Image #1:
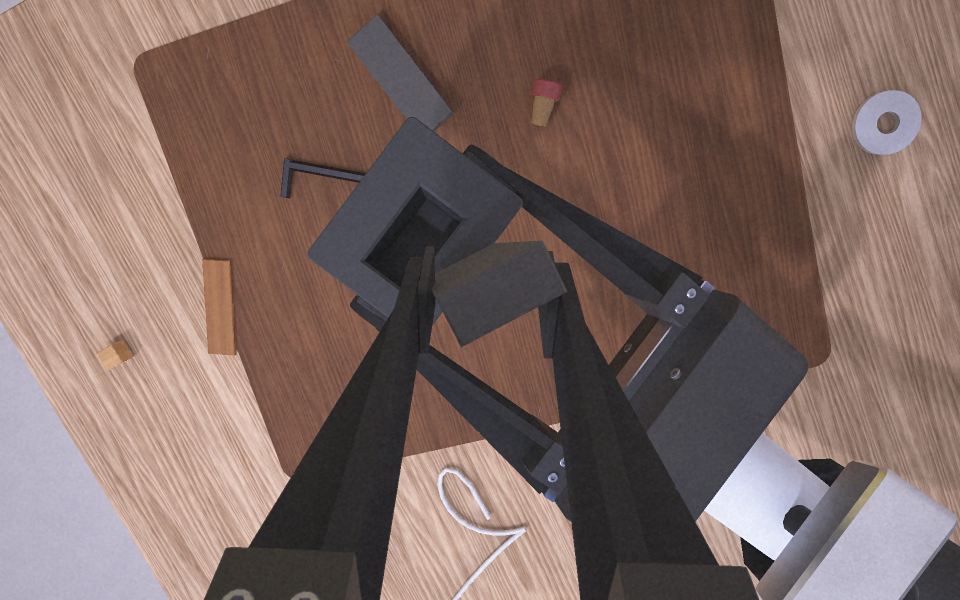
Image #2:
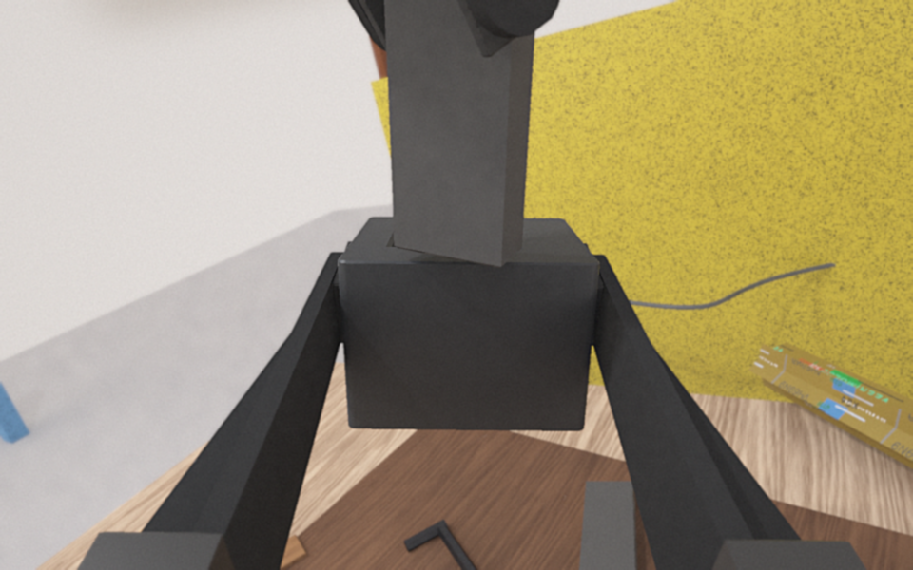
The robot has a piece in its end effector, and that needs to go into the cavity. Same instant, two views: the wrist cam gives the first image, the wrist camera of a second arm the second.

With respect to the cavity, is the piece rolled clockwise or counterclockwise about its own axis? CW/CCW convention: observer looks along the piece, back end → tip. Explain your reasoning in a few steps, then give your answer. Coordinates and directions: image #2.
Across its tip, its midline runs from (410, 240) to (509, 259)
Matched to the cavity, that would run from (403, 248) to (512, 250)
So it's rolled about 26° clockwise
Answer: Clockwise
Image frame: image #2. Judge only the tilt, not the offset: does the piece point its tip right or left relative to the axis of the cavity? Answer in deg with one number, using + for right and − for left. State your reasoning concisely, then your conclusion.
Tip at (458, 249)
50 mm back along its center line: (460, 20)
If it were straight, that would be at (459, 22)
The difference has a component of 0.4 px right
At about 4.81 px/mm, that's 0.4 / 4.81 = 0.1 mm
Its back end leans asin(0.1 / 50) = 0° that way
Answer: 0
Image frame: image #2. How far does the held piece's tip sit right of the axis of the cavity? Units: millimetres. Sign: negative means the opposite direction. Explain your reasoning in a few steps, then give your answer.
Tip at (458, 249), cavity at (454, 237)
Gap along the axis ≈ 3.2 mm
Pushed straight in, it lands at (457, 262)
Its miss has a component of 3.4 px right
Scale that way ≈ 3.8 px/mm
Offset = 3.4 / 3.8 = 0.9 mm
Answer: +0.9
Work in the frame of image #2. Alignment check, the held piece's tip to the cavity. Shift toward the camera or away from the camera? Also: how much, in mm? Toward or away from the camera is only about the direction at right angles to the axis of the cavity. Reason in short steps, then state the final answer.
Tip at (458, 249), cavity at (454, 237)
Gap along the axis ≈ 3.2 mm
Pushed straight in, it lands at (457, 262)
Its miss has a component of 24.2 px toward the camera
Scale that way ≈ 1.0 px/mm
Offset = 24.2 / 1.0 = 24.2 mm
Answer: Away, 24.2 mm
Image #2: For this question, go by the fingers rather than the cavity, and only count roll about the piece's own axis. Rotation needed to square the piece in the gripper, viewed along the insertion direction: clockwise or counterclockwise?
Clockwise
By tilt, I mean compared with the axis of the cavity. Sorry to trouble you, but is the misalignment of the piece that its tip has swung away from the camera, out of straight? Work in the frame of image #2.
Yes
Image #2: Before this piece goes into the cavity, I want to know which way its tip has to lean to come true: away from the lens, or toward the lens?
Toward the lens
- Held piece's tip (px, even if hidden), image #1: (468, 276)
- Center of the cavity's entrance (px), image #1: (413, 239)
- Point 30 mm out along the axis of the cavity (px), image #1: (406, 232)
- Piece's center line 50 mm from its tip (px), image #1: (485, 285)
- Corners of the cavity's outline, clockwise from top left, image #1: (420, 185), (463, 218), (407, 293), (363, 260)
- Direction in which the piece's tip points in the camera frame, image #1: [-0.11, -0.09, 0.99]
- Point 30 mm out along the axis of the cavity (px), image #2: (455, 128)
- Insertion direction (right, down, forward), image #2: [-0.01, 0.95, 0.32]
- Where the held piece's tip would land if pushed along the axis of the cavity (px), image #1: (468, 276)
